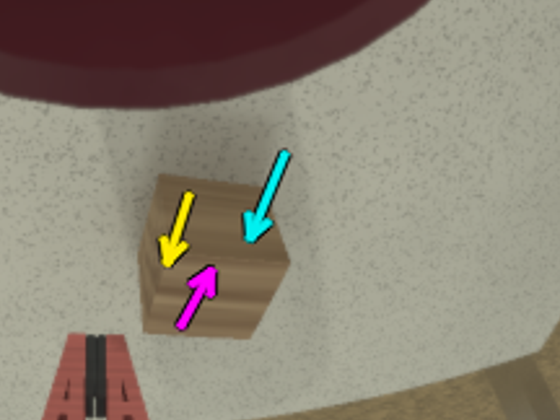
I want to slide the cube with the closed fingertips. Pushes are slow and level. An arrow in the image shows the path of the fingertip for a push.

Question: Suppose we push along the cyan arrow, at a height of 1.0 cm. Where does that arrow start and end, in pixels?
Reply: From [284, 154] to [250, 237]

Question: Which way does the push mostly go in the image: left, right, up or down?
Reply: down

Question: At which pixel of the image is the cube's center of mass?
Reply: [206, 258]

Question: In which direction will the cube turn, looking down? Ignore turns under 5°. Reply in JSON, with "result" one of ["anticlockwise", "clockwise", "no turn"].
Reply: {"result": "clockwise"}
